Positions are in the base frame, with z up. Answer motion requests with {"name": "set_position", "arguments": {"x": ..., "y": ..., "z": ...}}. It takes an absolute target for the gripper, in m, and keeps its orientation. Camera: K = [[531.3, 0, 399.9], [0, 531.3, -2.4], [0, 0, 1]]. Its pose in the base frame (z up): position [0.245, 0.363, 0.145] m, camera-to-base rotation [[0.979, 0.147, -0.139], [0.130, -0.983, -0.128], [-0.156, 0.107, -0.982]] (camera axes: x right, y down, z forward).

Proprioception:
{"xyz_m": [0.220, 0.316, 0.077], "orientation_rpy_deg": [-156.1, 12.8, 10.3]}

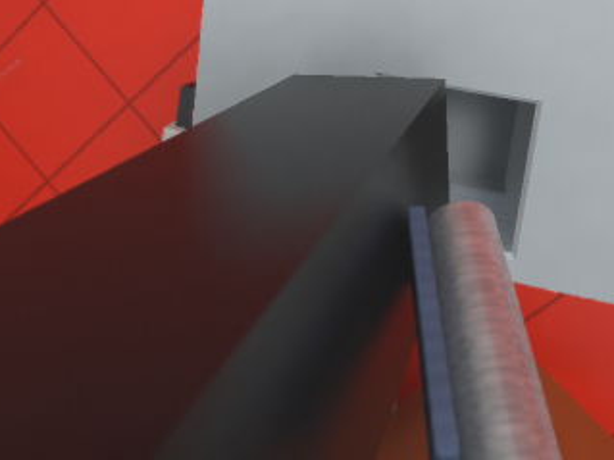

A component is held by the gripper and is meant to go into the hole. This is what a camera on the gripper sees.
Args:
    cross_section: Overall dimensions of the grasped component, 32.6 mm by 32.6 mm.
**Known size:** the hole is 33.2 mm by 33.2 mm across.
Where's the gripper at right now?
[0.220, 0.316, 0.077]

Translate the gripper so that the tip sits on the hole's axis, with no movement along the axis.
{"name": "set_position", "arguments": {"x": 0.235, "y": 0.314, "z": 0.077}}
